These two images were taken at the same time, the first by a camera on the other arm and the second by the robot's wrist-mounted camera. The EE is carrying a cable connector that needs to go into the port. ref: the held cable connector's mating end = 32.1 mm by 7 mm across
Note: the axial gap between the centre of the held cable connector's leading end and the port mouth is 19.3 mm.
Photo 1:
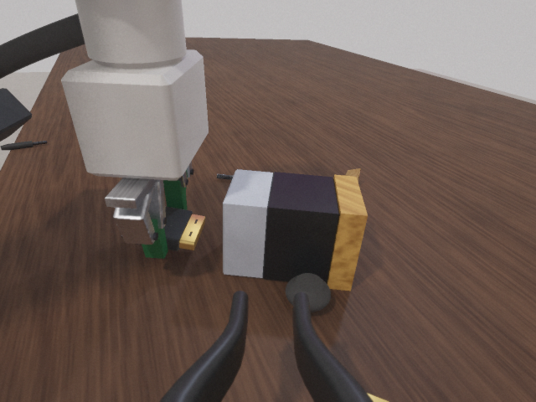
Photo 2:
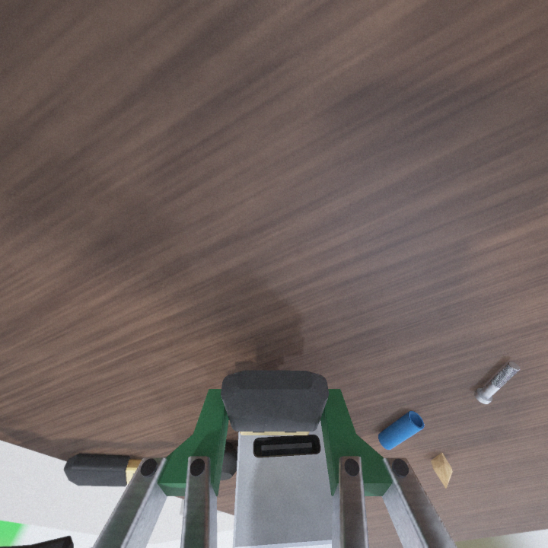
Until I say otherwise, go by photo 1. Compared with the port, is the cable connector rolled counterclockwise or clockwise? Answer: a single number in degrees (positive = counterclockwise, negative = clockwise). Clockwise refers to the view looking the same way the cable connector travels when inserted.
-3.0
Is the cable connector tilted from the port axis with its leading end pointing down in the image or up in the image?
Down
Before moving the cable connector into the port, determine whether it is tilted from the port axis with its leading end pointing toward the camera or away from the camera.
Away
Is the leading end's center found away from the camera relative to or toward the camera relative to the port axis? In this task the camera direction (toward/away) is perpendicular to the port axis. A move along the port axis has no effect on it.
Toward
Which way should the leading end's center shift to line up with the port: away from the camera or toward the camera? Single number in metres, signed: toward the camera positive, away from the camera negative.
-0.0043
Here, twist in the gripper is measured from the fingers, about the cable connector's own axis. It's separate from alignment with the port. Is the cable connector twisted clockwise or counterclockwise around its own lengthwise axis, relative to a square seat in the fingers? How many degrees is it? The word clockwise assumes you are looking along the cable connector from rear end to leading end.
0.0 deg
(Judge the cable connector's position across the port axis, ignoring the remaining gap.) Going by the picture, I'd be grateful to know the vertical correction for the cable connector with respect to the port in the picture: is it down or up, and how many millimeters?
Up, 4.6 mm
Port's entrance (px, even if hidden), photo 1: [229, 228]
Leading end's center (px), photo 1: [199, 232]
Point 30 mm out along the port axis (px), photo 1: [187, 224]
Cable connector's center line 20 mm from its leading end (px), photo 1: [171, 227]
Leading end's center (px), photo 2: [274, 426]
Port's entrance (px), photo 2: [286, 445]
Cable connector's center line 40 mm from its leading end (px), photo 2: [274, 389]
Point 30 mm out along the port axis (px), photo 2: [288, 418]
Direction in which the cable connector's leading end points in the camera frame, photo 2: [0.00, 0.74, 0.67]
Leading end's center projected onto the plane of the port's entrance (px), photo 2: [274, 443]
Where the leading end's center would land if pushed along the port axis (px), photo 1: [227, 235]
